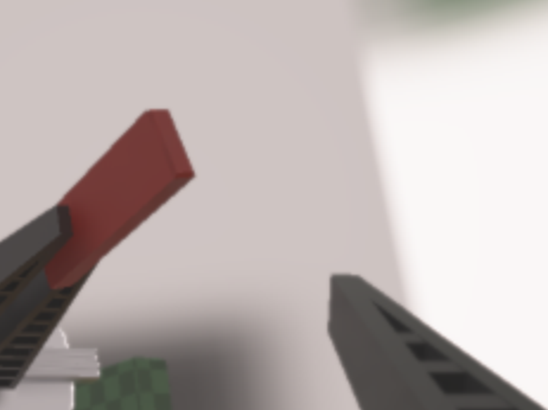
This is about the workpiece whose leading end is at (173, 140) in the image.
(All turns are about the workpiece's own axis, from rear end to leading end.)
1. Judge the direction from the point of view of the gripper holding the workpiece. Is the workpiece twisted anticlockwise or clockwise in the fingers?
Clockwise
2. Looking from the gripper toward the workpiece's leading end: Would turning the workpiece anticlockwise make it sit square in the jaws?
Yes
